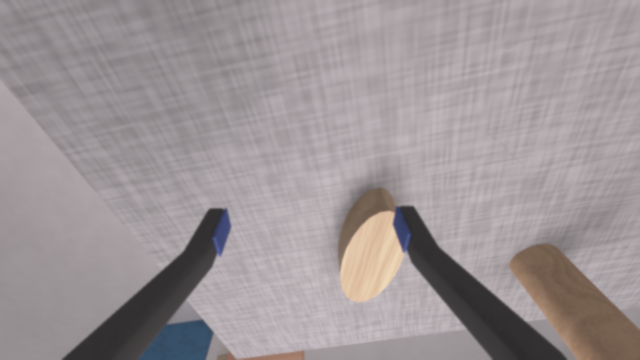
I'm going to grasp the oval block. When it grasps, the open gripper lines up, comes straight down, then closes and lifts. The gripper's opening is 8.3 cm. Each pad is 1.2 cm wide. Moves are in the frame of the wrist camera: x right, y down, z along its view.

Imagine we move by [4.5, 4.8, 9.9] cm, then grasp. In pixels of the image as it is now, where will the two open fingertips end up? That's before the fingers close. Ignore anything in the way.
[320, 255] and [413, 254]

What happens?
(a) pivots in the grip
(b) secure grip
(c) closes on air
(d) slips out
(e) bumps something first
b

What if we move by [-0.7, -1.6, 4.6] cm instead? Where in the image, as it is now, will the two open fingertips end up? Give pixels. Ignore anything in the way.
[242, 183] and [364, 182]

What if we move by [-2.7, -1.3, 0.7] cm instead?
[182, 191] and [339, 189]

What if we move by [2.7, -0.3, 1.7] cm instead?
[287, 208] and [432, 206]

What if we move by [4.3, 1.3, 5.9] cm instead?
[317, 224] and [430, 222]
